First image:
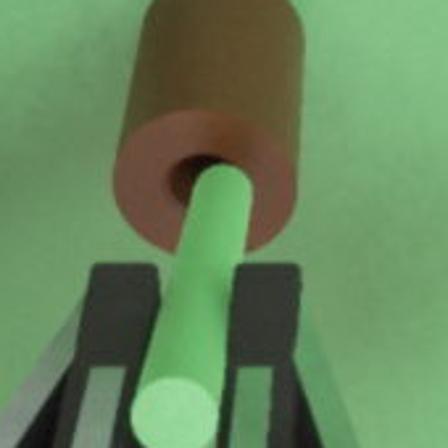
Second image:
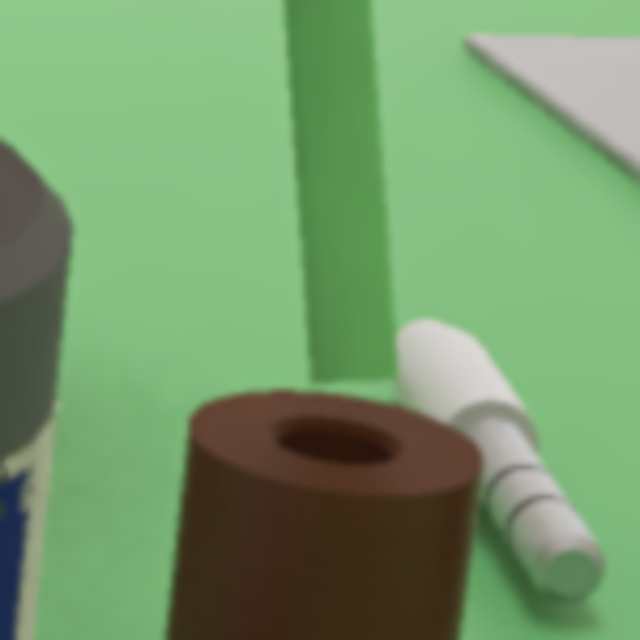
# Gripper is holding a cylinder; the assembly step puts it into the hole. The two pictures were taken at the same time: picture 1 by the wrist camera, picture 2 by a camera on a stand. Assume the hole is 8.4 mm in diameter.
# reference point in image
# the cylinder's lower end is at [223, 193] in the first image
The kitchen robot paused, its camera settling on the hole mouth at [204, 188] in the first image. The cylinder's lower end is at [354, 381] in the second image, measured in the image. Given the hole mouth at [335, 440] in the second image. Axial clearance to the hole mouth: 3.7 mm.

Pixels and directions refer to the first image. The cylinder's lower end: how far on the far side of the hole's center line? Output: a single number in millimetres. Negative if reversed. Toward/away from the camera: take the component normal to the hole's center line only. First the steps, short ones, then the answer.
The first image: tip at [223, 193], hole at [204, 188]
The second image: tip at [354, 381], hole at [335, 440]
Let g be the gap along the axis, d the offset away from the first image's camera, and s the offset to the right in the first image
s ≈ 2.2 mm
In the first image it looks 0.3 mm out along the axis: 0.59 g + 0.81 d - 0.01 s = 0.3
In the second image it looks 4.5 mm out along the axis: 0.94 g - 0.3 d + 0.15 s = 4.5
Solving: g = 3.7 mm, d = -2.3 mm
Final answer: -2.3

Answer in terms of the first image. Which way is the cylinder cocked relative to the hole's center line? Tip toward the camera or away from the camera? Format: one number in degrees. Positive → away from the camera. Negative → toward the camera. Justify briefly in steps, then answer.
If it were straight, the cylinder would be seen about 36° from end-on
It's seen about 15° from end-on
Its back end leans 36 - 15 = 21° toward the camera, so its tip points away from the camera
Final answer: 21

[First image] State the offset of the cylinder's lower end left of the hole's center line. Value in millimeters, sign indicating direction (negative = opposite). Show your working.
Tip at [223, 193], hole at [204, 188]
Gap along the axis ≈ 3.7 mm
Pushed straight in, it lands at [225, 174]
Its miss has a component of 18.8 px right
Scale that way ≈ 8.75 px/mm
Offset = 18.8 / 8.75 = 2.1 mm
Final answer: -2.1
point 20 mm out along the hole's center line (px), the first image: [190, 297]
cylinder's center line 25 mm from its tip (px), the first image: [209, 257]
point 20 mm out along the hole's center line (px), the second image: [366, 182]
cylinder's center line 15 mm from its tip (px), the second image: [340, 179]
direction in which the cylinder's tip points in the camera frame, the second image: [0.05, 0.99, -0.09]
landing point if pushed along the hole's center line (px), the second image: [349, 428]
